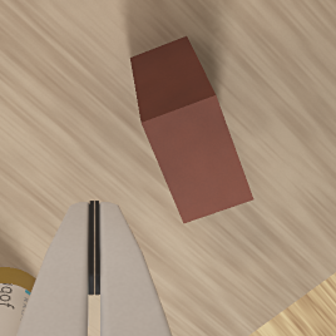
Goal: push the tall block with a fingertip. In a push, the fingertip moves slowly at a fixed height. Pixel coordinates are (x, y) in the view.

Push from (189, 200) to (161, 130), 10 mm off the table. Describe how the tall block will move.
It slides, and turns clockwise by about 15° (seen from above).
